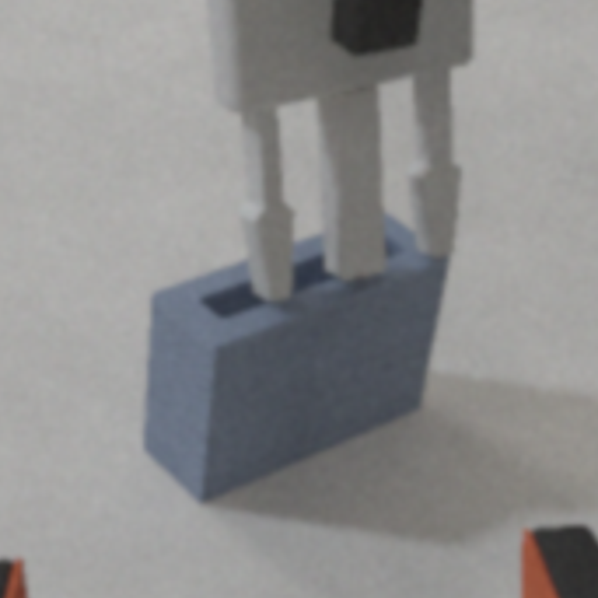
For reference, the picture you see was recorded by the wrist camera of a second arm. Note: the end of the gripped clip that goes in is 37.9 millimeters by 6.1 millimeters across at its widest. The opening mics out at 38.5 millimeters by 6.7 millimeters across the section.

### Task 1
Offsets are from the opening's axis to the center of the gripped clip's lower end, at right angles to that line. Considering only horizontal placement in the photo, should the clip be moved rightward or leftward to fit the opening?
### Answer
It should be moved leftward.
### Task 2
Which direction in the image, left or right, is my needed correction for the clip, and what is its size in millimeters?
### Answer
Left, 8 mm
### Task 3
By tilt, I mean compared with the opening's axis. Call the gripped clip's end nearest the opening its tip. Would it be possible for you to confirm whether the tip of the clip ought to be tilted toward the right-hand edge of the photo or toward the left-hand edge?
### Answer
It ought to be tilted toward the left-hand edge.
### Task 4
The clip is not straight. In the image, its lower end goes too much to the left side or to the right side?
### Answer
right
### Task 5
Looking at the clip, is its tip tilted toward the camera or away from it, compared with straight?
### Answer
toward
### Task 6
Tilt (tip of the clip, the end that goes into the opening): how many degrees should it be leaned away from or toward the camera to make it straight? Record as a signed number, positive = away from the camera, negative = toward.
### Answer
13°
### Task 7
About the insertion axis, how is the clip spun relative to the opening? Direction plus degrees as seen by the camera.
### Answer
CW 10°
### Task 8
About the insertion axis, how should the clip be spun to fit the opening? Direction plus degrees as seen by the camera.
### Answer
CCW 10°
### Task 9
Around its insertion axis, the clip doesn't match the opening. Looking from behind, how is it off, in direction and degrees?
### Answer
Clockwise by 10°
